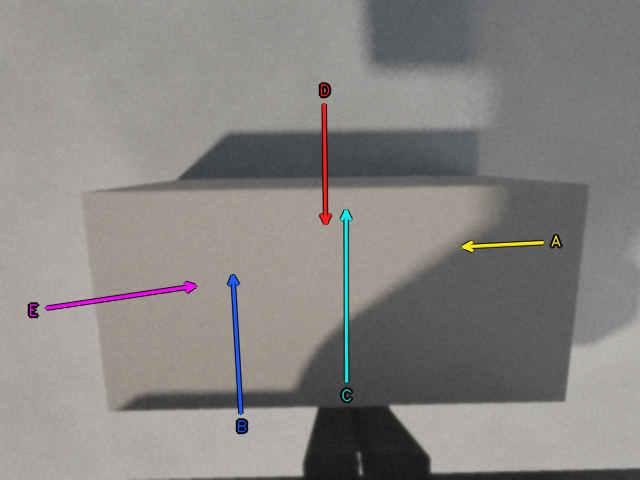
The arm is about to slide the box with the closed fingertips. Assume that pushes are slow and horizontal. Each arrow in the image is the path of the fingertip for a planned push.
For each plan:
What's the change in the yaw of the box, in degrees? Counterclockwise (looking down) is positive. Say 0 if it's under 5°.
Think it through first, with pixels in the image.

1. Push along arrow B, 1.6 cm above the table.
Center of mass: (331, 268)
Path: (240, 412) to (232, 276)
Looking along the push, its line passes 3.2 cm left of the center of mass.
Pushing on the left turns it clockwise.
Answer: -26
